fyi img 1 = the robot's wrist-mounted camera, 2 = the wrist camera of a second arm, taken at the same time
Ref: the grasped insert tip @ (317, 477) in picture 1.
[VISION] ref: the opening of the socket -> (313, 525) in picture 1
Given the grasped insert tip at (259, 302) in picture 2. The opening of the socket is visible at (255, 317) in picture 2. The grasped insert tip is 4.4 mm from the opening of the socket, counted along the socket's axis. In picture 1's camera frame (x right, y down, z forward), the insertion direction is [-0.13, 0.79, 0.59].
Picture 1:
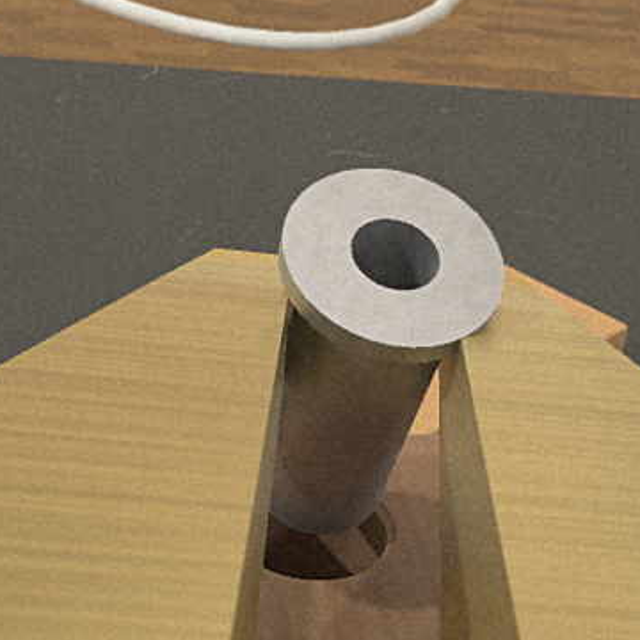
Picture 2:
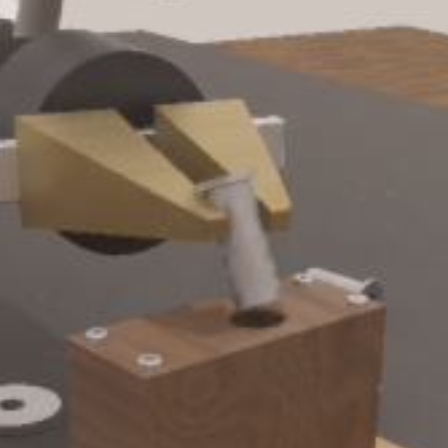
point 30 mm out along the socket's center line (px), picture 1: (339, 234)
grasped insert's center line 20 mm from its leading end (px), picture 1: (361, 351)
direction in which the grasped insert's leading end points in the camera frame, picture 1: [-0.26, 0.49, 0.83]
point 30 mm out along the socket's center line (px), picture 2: (258, 201)
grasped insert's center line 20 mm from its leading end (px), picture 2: (237, 225)
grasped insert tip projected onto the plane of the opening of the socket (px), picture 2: (259, 319)
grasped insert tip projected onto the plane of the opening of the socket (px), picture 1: (313, 514)
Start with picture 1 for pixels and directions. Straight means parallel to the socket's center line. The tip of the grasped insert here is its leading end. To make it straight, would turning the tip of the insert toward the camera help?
Yes
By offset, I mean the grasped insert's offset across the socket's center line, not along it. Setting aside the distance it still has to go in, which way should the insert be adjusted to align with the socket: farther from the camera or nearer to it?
Nearer
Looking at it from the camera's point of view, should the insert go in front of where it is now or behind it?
front
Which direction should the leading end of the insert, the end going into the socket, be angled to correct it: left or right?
right
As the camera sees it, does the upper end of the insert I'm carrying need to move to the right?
No
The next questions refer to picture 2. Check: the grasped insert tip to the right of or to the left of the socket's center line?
right
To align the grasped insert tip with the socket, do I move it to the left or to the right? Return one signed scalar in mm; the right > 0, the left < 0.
-0.9
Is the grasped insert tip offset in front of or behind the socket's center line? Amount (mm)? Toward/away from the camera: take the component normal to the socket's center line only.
in front, 1.5 mm
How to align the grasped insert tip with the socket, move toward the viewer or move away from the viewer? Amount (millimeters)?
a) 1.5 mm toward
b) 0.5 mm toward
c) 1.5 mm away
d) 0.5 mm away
c
